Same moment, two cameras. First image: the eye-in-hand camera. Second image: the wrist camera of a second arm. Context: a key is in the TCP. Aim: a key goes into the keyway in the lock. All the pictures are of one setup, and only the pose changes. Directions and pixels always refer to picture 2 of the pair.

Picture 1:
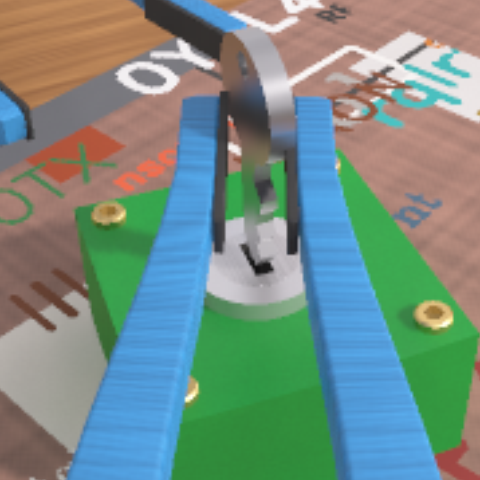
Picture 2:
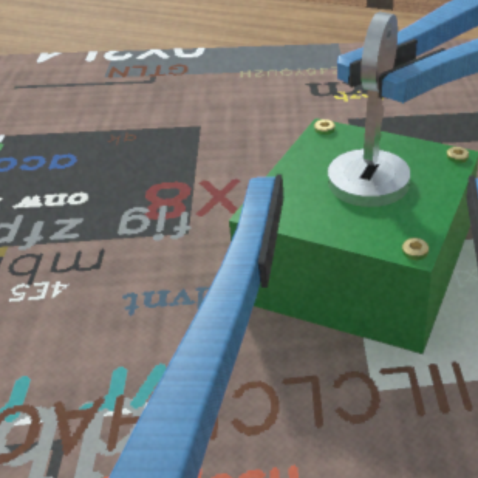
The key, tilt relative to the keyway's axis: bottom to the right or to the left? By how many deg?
2.3° left
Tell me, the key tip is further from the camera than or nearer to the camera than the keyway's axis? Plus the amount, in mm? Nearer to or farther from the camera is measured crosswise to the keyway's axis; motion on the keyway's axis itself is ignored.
2.0 mm further
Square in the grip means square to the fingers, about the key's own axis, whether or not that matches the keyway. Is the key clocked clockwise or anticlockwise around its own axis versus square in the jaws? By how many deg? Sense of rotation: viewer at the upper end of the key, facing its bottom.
22.4° anticlockwise
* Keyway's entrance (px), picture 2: (369, 171)

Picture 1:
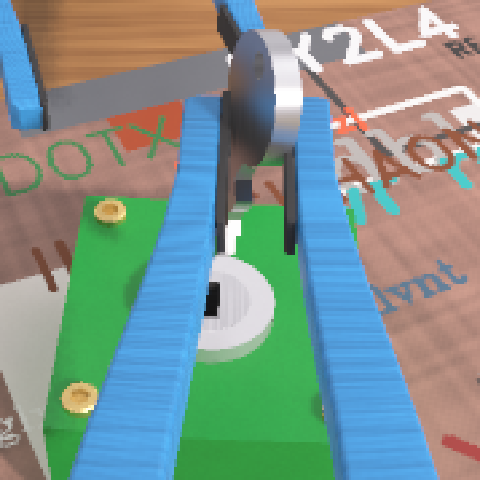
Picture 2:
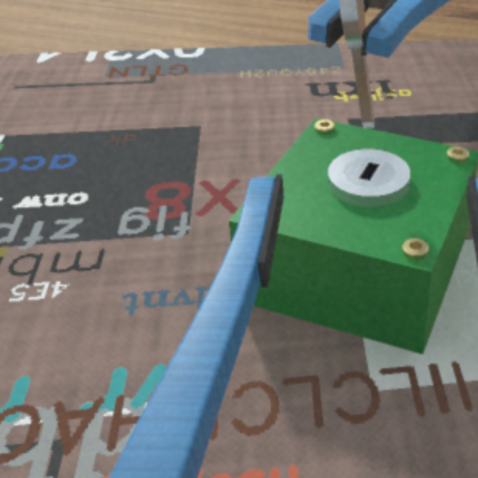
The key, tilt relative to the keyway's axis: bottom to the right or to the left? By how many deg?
8.6° right
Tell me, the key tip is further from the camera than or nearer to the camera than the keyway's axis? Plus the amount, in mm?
1.8 mm further
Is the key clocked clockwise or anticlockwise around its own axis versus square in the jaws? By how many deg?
17.1° anticlockwise
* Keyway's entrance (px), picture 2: (369, 171)

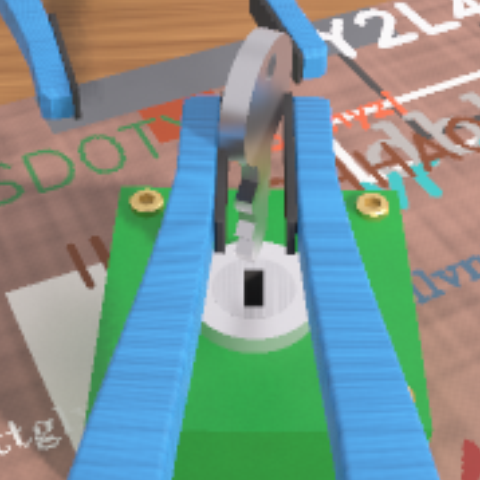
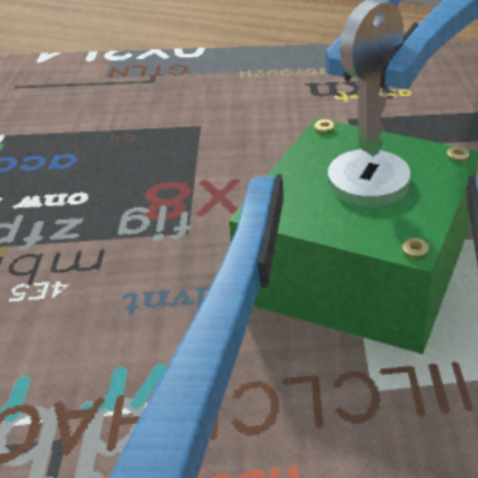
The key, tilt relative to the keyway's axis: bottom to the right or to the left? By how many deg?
1.2° right
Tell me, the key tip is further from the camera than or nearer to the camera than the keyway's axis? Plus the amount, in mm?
1.2 mm nearer
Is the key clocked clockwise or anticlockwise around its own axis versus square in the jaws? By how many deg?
20.8° clockwise
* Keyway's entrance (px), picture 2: (369, 171)
